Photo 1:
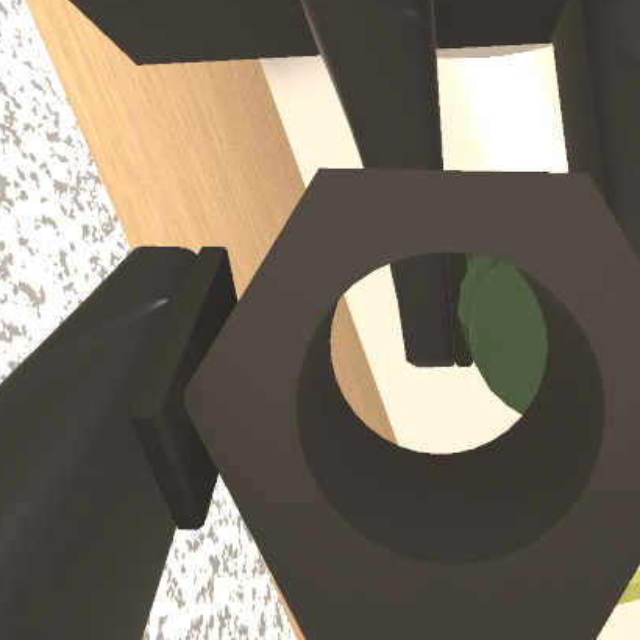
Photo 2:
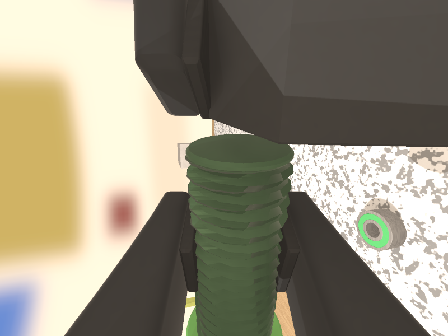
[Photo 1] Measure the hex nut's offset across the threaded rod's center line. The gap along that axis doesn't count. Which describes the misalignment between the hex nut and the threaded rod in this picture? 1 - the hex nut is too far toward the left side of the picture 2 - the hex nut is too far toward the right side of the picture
1

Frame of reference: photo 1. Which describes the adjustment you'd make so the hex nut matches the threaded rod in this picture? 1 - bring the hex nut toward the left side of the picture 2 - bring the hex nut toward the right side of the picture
2
